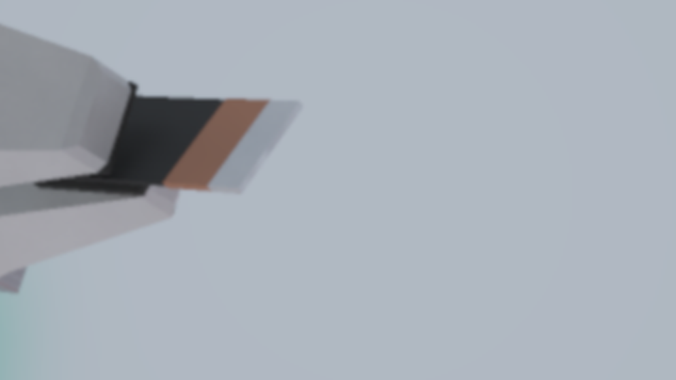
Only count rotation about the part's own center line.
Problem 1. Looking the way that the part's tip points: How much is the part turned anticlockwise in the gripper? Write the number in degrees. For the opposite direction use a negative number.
25
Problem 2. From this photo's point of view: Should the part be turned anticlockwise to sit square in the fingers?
Yes
